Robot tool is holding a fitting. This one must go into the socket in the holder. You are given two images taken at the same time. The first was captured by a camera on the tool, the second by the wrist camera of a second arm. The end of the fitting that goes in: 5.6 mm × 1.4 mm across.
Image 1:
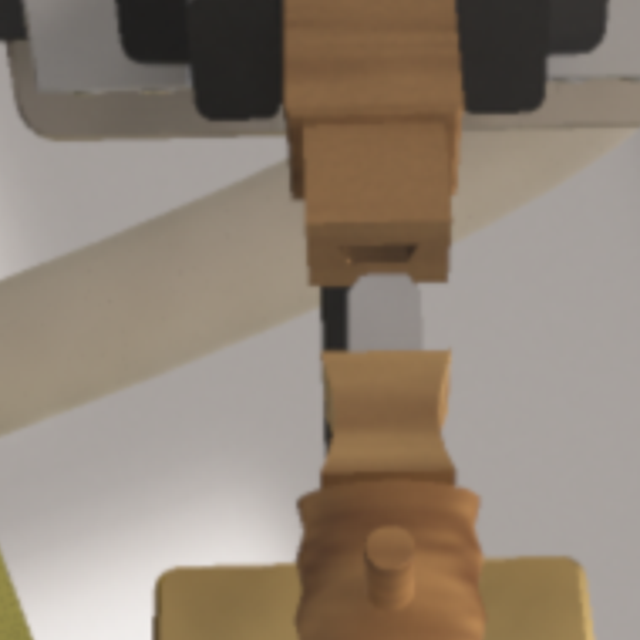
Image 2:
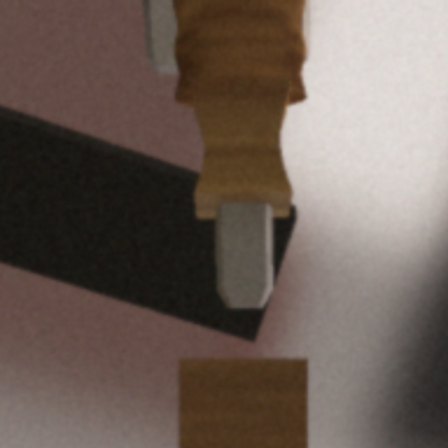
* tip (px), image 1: [384, 278]
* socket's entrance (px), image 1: [378, 254]
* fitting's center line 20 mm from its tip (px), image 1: [388, 496]
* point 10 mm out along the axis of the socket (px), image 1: [382, 348]
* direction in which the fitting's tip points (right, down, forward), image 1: [-0.01, -0.90, 0.43]
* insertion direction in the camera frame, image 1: [-0.03, -0.89, 0.46]
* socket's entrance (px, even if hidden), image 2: [243, 365]
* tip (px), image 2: [245, 307]
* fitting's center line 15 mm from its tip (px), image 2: [242, 154]
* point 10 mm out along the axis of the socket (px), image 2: [243, 260]
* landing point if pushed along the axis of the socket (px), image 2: [245, 373]
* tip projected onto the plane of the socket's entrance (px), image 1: [381, 215]

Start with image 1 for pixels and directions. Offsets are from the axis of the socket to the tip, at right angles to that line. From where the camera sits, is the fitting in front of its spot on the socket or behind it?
in front

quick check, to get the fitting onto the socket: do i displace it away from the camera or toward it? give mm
away from the camera, 4.3 mm

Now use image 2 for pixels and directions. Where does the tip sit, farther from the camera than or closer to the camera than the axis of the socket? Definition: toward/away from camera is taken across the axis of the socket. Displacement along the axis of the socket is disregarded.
farther

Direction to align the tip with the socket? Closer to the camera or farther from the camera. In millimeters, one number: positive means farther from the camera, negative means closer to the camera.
-4.3
